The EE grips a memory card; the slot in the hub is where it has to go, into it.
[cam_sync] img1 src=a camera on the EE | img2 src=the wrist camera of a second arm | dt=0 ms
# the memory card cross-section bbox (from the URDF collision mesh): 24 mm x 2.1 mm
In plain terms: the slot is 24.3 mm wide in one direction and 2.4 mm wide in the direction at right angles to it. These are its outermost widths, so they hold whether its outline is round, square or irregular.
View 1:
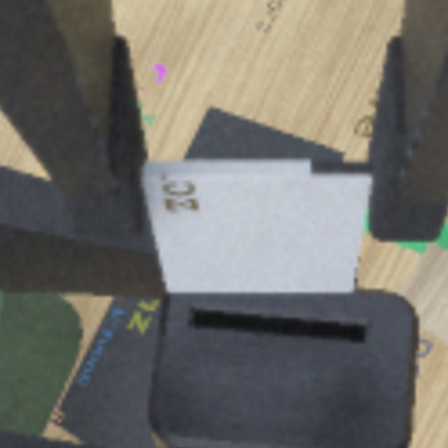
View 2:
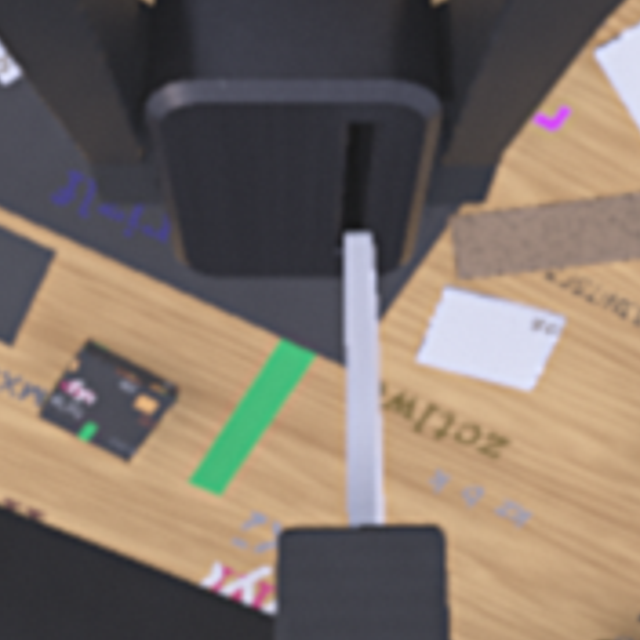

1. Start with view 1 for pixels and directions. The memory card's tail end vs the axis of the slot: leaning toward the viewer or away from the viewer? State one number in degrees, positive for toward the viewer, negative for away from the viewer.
0.4
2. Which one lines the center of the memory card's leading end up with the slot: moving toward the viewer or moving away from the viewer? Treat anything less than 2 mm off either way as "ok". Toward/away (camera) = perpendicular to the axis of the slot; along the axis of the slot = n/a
ok
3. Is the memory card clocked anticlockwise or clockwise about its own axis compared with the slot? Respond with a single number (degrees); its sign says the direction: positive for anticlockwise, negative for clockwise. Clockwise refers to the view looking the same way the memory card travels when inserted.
5.5
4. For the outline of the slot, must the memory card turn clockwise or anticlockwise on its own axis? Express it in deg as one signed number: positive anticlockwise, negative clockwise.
-5.5
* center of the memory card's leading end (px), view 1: [260, 285]
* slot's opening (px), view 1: [280, 323]
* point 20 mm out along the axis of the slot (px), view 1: [282, 265]
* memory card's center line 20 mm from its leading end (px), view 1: [258, 218]
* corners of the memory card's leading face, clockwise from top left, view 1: [168, 278], [351, 278], [352, 293], [168, 293]
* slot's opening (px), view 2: [355, 195]
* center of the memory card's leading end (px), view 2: [364, 295]
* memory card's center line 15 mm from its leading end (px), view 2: [366, 452]
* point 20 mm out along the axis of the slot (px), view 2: [359, 388]
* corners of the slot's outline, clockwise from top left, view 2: [348, 125], [376, 125], [361, 252], [338, 252]
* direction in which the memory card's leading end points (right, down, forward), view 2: [0.01, -0.92, 0.38]
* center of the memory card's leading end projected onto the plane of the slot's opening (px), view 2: [361, 180]
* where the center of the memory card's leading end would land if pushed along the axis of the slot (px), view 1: [260, 318]
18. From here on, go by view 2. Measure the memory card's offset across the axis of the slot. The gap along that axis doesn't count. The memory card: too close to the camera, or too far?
Too close
